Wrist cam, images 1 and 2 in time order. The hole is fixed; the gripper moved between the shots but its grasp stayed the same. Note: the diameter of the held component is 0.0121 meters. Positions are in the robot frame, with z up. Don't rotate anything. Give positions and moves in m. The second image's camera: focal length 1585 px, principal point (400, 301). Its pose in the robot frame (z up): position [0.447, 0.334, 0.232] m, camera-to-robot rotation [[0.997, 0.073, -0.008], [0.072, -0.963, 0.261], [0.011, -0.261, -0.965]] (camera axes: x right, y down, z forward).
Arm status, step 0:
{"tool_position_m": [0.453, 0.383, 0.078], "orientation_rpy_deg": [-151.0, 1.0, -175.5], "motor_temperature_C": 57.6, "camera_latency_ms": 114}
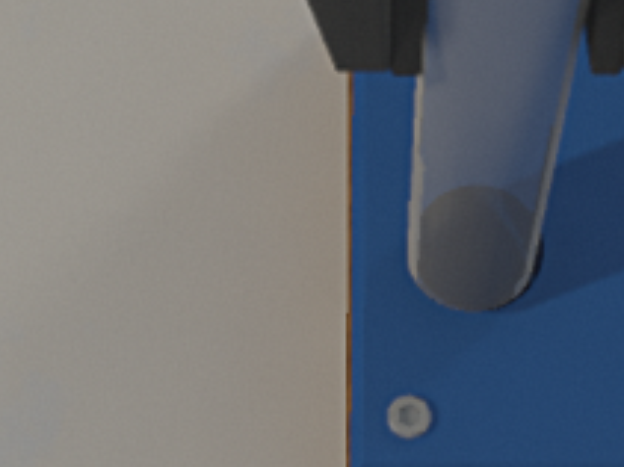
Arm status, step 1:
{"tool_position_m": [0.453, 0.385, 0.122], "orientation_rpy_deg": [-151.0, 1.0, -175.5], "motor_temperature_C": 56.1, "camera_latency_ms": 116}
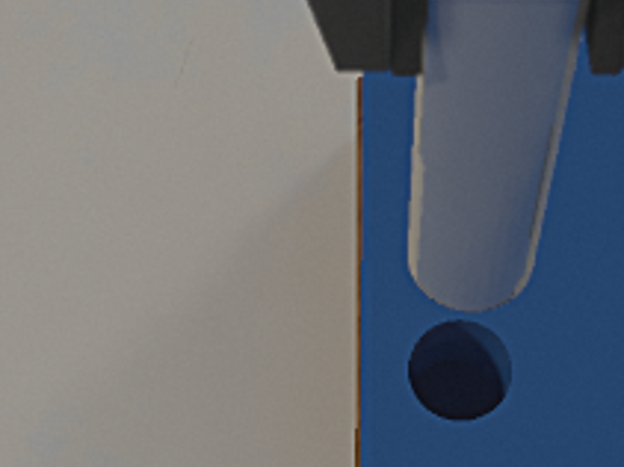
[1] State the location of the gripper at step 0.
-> [0.453, 0.383, 0.078]
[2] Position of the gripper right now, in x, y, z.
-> [0.453, 0.385, 0.122]
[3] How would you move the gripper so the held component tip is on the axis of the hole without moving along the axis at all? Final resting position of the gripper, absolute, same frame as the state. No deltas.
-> [0.454, 0.384, 0.122]
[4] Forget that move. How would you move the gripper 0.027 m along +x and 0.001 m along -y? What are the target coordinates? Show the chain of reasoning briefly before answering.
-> Now at [0.453, 0.385, 0.122]
Move by [0.027, -0.001, 0.000]
x: 0.453 + 0.027 = 0.480
y: 0.385 - 0.001 = 0.384
z: 0.122 + 0.000 = 0.122
Answer: [0.480, 0.384, 0.122]
